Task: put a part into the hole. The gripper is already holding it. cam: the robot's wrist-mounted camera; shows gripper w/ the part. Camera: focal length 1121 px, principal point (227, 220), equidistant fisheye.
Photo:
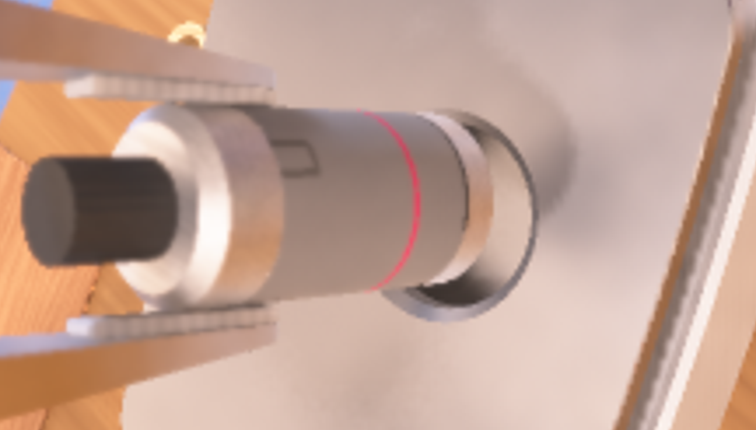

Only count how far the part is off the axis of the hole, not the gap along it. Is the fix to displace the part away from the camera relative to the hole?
Yes

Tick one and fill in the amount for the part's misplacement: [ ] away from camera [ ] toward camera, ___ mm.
Toward camera, 13.2 mm

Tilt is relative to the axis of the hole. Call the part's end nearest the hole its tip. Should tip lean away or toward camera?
away

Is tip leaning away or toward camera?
toward
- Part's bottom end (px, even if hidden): (437, 198)
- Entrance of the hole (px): (440, 215)
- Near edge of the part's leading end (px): (490, 197)
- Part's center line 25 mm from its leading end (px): (293, 203)
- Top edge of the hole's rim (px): (437, 122)
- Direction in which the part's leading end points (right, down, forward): [0.78, -0.04, 0.62]
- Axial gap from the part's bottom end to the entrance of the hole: 24.7 mm
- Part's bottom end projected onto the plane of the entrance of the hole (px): (517, 197)
